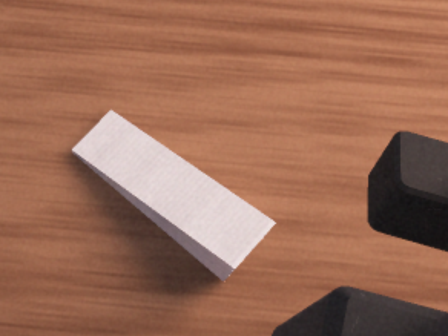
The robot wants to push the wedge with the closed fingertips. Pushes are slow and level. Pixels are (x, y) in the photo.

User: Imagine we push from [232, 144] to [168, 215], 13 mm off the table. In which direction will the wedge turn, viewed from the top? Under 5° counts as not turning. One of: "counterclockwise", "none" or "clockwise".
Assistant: counterclockwise
